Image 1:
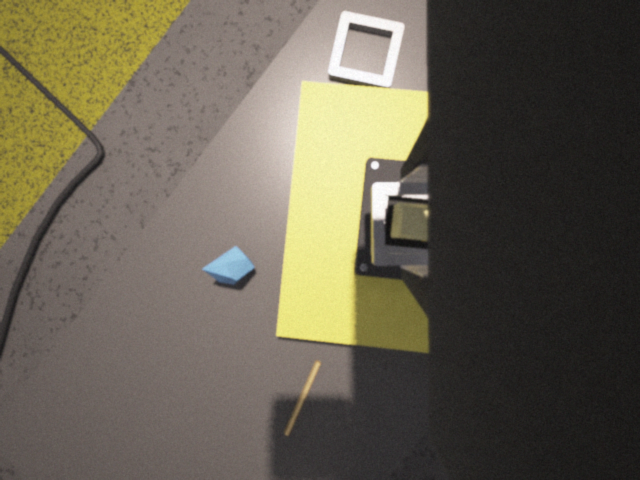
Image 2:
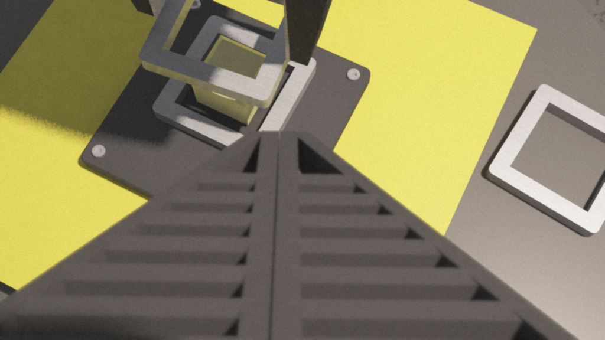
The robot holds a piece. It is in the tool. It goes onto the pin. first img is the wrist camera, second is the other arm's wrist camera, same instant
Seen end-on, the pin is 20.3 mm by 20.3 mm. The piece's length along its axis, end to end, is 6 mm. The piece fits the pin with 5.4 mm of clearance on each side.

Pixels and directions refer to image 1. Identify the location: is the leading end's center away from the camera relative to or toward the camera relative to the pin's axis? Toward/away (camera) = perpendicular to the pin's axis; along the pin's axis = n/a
Toward

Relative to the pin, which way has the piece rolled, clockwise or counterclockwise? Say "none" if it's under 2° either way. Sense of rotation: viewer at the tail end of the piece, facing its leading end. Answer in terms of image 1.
Counterclockwise

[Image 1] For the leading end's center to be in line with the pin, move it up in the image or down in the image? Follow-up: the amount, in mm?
Up, 1.3 mm

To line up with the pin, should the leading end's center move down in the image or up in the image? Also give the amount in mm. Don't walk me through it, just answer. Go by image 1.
Up, 1.3 mm

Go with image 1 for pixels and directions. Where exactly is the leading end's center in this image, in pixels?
[411, 224]

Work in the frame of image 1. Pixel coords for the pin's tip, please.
[416, 221]

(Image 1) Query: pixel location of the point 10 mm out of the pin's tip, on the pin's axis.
[422, 220]

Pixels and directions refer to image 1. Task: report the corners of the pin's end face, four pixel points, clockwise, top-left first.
[403, 205], [432, 208], [429, 236], [400, 234]

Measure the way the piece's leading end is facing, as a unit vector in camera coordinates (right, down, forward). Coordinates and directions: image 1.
[0.03, -0.02, 1.00]

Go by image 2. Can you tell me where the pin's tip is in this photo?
[232, 67]

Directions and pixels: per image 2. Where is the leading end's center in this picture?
[229, 32]

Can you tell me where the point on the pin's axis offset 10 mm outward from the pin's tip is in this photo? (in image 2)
[229, 51]

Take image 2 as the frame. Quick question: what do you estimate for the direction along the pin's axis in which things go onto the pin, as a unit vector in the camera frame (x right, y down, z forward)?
[0.00, 0.36, 0.93]

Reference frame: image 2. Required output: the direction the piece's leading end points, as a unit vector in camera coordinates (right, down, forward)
[0.00, 0.36, 0.93]

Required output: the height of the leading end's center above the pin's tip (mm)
11.1 mm

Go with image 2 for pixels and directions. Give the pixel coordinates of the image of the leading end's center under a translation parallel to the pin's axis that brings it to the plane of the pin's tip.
[232, 50]

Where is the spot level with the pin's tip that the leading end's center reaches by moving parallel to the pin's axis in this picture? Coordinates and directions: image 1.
[406, 225]

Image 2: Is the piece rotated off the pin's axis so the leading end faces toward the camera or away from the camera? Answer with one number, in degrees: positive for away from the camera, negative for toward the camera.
0
